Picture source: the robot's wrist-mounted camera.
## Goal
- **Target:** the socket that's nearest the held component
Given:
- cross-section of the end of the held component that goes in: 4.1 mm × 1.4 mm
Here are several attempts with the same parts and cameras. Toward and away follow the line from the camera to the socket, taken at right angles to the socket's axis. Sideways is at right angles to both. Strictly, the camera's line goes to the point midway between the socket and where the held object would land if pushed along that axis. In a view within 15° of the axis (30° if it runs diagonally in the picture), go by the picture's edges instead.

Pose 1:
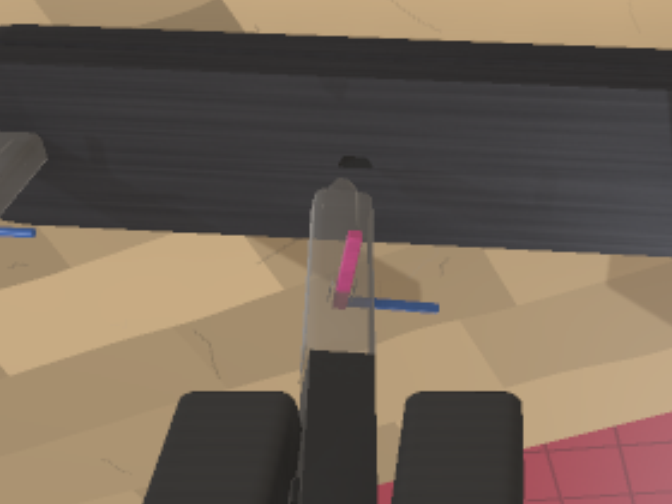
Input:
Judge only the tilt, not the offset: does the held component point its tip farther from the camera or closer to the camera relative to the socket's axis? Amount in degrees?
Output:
Farther, 7.8 degrees
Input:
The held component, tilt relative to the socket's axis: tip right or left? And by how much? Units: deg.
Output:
Left, 11.8 degrees
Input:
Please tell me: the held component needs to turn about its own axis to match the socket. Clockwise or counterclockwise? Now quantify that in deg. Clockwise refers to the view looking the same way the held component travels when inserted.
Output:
Counterclockwise, 15.0 degrees
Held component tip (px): [342, 180]

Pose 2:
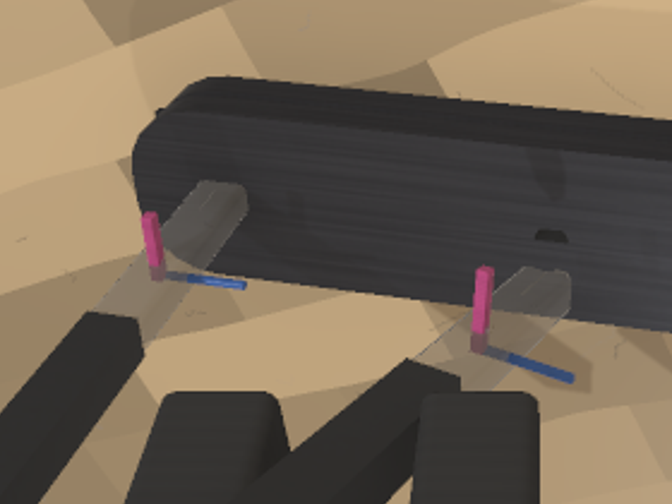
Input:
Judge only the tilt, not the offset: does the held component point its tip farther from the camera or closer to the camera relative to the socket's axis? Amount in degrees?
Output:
Farther, 12.6 degrees
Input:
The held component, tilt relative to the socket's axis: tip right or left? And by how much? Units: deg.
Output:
Right, 18.1 degrees
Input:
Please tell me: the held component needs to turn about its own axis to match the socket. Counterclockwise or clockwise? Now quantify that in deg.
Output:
0.0 degrees
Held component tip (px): [563, 273]

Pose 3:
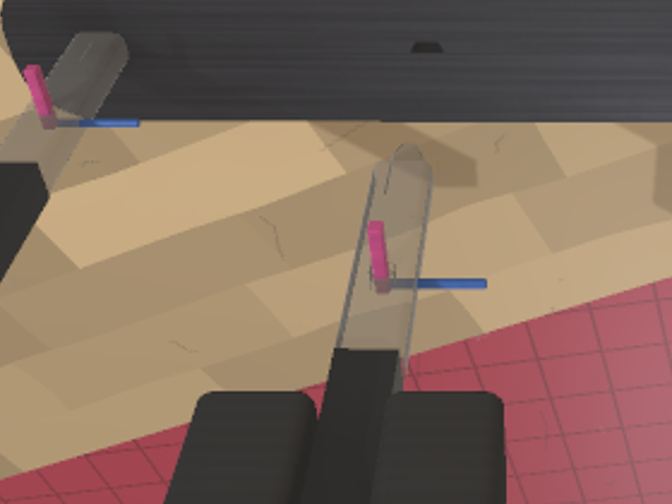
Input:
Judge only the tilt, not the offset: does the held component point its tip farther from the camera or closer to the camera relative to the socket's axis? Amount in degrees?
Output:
0.0 degrees
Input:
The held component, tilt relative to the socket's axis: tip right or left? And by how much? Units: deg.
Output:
0.0 degrees
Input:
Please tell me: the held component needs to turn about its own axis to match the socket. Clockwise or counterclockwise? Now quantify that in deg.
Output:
0.0 degrees
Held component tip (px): [409, 144]

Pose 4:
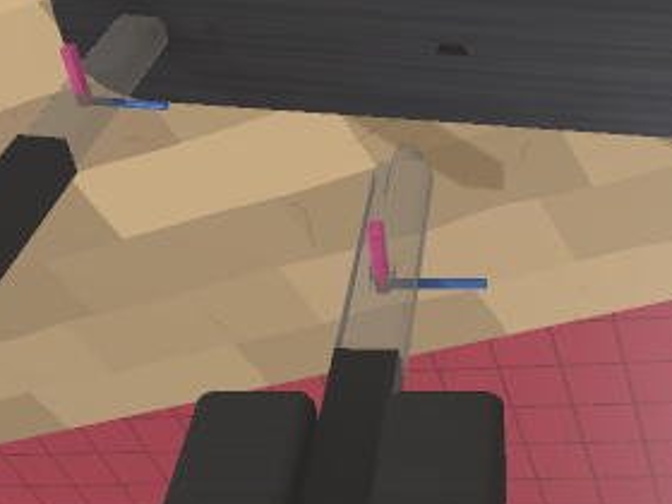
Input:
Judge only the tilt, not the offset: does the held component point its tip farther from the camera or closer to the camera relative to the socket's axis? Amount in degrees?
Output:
Farther, 1.9 degrees
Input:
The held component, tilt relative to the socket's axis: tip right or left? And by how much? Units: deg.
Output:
Left, 5.6 degrees
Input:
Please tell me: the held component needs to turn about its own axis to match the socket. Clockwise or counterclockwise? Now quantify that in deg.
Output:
0.0 degrees
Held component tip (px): [409, 144]

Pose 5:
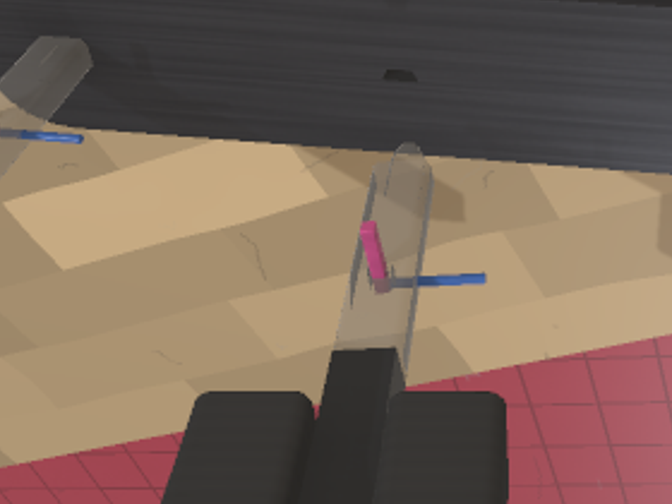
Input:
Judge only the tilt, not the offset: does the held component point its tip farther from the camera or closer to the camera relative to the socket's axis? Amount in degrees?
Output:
Farther, 2.2 degrees
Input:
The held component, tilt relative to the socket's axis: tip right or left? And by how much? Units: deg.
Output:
Left, 5.8 degrees
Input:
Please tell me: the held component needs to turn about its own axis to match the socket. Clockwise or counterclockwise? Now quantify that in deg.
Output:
Clockwise, 4.6 degrees
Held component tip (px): [409, 144]

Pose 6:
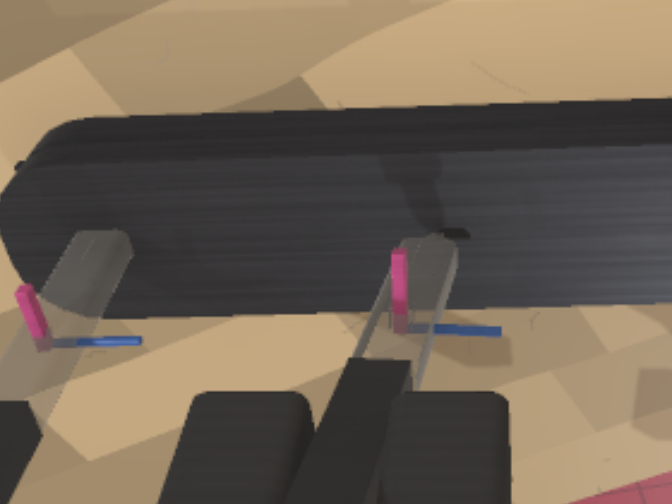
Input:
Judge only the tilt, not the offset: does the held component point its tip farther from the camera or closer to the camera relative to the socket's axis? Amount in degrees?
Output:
Farther, 15.9 degrees
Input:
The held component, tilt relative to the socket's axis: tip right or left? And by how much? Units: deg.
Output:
Right, 5.6 degrees
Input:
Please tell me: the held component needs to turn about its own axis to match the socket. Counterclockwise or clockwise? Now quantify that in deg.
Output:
Counterclockwise, 2.6 degrees
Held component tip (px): [436, 235]

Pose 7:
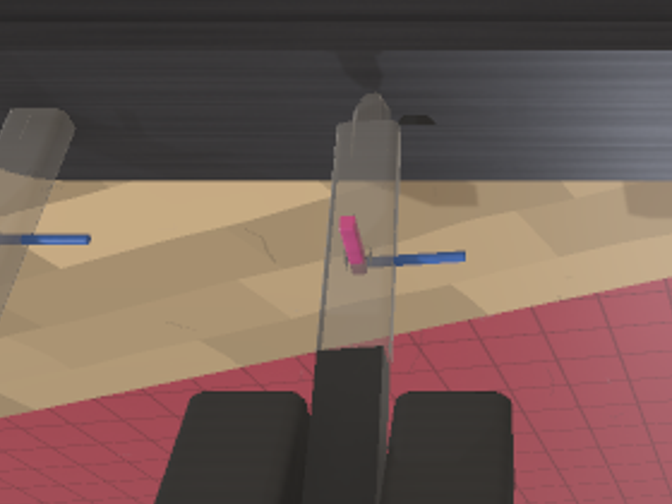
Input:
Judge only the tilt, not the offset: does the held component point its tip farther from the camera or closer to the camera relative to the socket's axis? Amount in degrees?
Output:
Farther, 0.9 degrees
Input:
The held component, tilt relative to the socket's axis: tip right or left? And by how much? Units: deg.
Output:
Left, 4.0 degrees
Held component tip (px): [372, 94]

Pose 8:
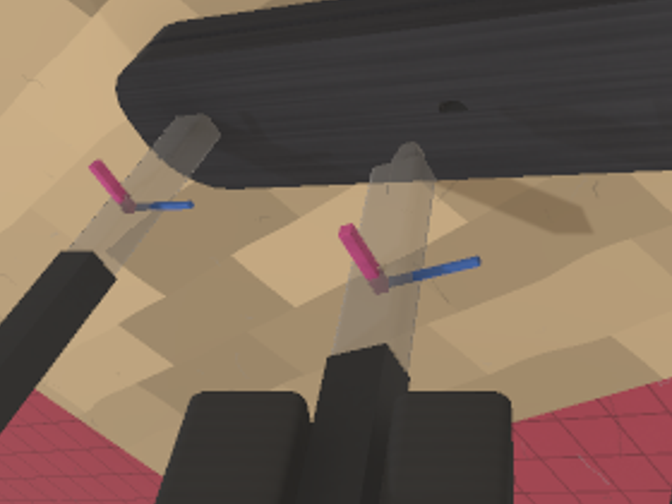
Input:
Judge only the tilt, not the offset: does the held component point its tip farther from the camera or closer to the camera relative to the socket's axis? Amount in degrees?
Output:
Farther, 11.5 degrees
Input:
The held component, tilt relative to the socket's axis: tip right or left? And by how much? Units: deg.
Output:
Left, 12.9 degrees
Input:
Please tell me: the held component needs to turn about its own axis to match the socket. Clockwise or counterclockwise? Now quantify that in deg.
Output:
Counterclockwise, 1.5 degrees
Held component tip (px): [409, 144]
